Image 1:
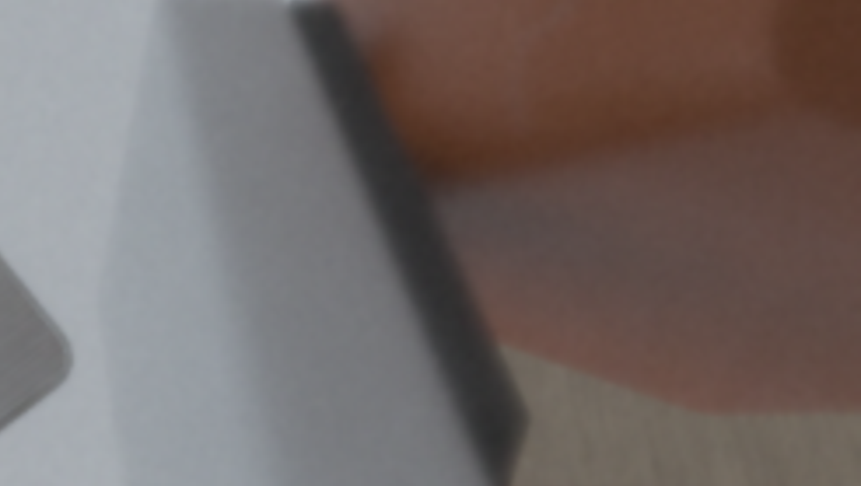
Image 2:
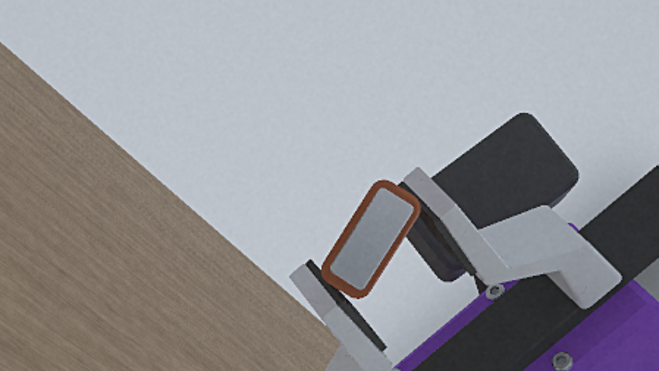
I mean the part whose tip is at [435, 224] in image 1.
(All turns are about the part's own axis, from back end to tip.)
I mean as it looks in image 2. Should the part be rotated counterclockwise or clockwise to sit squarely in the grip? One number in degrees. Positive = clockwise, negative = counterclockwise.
17
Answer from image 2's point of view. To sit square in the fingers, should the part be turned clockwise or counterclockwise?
clockwise
